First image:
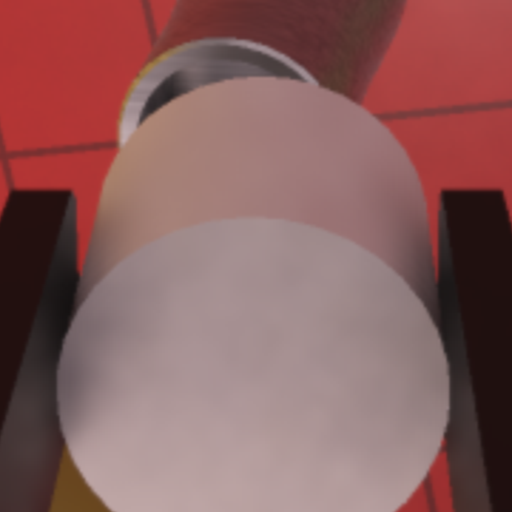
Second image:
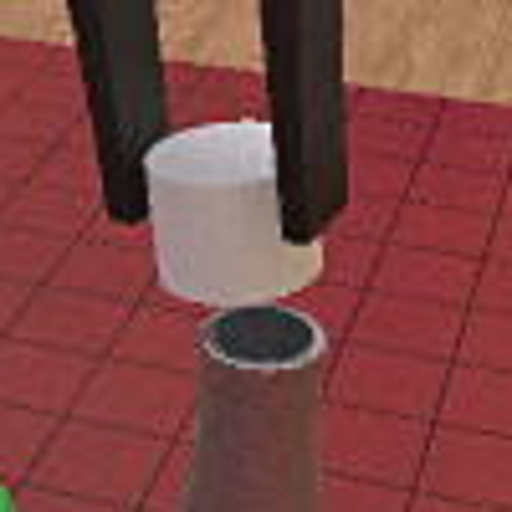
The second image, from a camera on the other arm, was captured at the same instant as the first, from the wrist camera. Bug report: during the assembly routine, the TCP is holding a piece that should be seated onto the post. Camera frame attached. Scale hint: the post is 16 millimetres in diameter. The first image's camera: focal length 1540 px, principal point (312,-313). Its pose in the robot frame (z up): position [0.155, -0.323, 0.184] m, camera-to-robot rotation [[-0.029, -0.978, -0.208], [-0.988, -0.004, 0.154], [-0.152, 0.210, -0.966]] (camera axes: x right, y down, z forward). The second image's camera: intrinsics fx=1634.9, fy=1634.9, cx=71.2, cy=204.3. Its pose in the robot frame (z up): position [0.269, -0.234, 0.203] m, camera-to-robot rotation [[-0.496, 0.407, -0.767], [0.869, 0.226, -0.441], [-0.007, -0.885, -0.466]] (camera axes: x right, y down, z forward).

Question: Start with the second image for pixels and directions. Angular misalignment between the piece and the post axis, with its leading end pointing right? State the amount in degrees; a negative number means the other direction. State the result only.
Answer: 8
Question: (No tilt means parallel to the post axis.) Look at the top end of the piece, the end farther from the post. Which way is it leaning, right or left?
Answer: Left
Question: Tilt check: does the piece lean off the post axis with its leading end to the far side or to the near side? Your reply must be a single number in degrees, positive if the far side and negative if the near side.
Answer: -4
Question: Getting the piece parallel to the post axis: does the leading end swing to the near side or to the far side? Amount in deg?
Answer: 4° to the far side
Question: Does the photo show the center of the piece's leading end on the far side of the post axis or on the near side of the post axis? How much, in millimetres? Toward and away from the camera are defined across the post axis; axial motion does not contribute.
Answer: 2.2 mm to the far side
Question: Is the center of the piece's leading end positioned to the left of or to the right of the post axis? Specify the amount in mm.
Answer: 3.2 mm left
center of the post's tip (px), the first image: (229,148)
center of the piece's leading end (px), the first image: (262,226)
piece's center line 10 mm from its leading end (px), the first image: (257,324)
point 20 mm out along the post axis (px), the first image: (156,327)
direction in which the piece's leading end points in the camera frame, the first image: [0.00, -0.21, 0.98]
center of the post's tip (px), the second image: (262,333)
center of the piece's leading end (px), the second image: (240,269)
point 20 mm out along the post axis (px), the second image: (270,195)
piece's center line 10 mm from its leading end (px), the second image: (232,197)
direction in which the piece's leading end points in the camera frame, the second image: [0.14, 0.91, 0.39]
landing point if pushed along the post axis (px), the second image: (238,323)
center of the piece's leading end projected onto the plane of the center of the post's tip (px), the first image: (284,161)
